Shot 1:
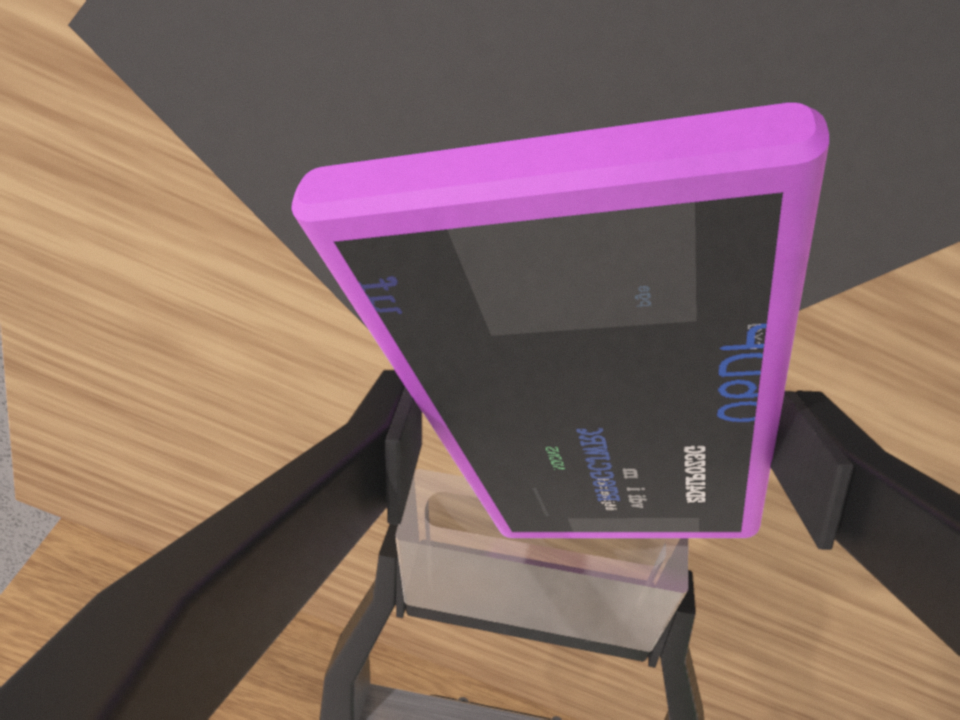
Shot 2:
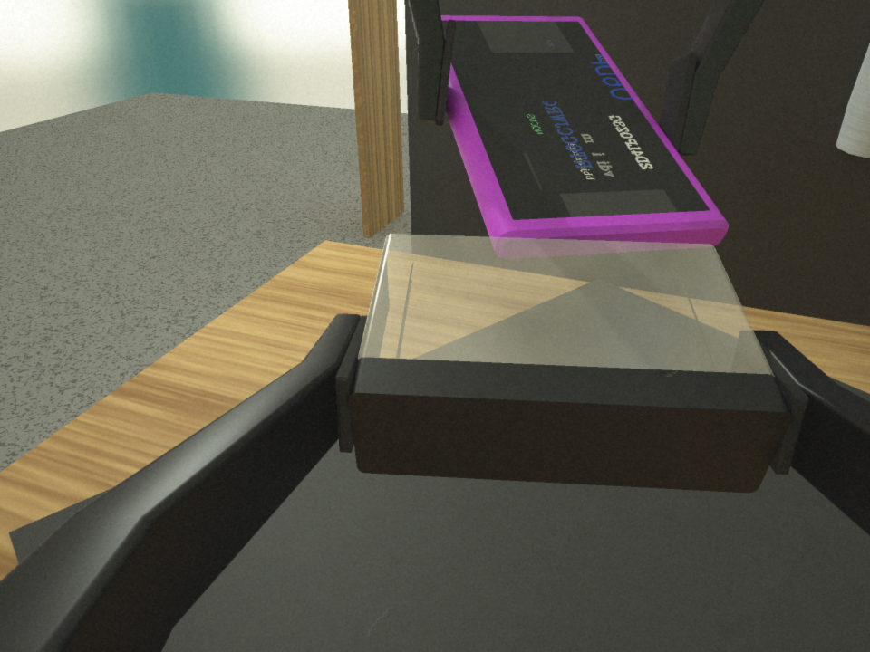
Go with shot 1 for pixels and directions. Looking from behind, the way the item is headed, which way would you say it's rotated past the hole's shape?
Counterclockwise.

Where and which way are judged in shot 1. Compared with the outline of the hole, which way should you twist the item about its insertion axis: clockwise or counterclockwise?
Twist it clockwise.

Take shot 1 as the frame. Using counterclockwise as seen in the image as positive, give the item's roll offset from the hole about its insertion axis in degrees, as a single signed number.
5

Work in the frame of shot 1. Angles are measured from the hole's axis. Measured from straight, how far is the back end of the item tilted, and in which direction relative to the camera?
12°, toward the camera

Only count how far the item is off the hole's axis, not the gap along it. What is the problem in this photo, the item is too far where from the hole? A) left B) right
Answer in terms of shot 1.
B

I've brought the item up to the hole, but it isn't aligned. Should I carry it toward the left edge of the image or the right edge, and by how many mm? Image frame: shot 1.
The left edge, 17.6 mm

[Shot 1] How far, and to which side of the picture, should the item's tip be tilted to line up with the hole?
13° to the left

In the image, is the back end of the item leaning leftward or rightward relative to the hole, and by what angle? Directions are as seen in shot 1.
Leftward, 13°
